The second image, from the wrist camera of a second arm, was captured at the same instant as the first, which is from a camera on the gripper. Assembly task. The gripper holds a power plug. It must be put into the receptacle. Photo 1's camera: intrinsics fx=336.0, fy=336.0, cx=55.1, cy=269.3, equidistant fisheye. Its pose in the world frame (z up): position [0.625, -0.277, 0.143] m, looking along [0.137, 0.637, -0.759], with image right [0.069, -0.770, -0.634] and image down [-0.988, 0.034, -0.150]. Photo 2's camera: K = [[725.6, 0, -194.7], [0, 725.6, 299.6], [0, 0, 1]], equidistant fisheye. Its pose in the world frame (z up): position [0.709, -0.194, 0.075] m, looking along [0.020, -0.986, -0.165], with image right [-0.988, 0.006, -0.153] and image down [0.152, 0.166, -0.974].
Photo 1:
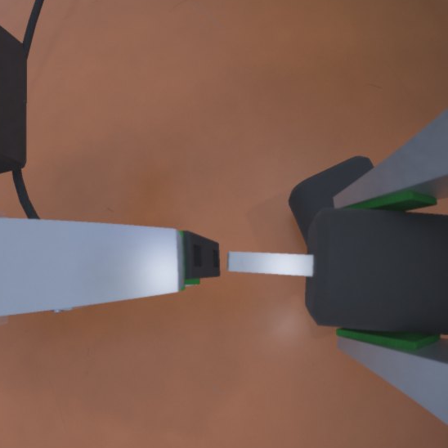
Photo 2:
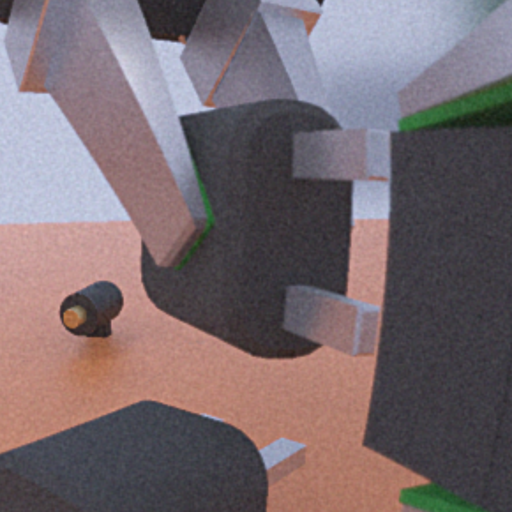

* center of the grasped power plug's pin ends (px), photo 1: (236, 262)
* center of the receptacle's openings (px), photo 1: (207, 257)
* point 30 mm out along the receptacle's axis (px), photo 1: (318, 252)
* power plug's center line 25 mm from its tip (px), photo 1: (334, 268)
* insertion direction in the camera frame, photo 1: [-0.78, 0.03, 0.63]
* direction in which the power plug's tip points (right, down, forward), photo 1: [-0.77, -0.05, 0.63]
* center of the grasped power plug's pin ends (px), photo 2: (376, 244)
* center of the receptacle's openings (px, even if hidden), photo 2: (410, 291)
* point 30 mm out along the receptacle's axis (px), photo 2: (269, 262)
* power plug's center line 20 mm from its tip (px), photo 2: (295, 231)
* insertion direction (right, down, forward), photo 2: [0.00, 0.15, -0.99]
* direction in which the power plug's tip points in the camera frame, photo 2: [-0.08, 0.16, -0.98]
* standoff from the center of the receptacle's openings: 8.5 mm
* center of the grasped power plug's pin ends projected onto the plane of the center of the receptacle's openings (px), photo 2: (423, 251)
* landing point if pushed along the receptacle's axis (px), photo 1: (204, 264)

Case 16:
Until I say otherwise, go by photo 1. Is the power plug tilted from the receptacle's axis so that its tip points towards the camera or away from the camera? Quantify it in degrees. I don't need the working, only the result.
1 deg away

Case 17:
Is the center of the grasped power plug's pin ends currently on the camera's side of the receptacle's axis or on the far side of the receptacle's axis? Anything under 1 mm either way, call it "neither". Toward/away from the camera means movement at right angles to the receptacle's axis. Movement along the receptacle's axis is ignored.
camera's side

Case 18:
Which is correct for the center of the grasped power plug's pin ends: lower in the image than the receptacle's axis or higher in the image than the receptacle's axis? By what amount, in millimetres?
1.6 mm lower

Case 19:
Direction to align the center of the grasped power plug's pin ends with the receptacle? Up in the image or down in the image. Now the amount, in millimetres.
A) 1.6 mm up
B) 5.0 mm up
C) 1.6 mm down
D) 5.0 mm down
A

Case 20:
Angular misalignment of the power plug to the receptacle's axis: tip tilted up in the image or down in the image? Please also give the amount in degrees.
5 deg up

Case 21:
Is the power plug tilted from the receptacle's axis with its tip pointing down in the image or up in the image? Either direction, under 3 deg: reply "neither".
up

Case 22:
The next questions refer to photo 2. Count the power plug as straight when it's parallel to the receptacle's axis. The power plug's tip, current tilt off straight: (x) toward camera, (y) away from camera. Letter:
x
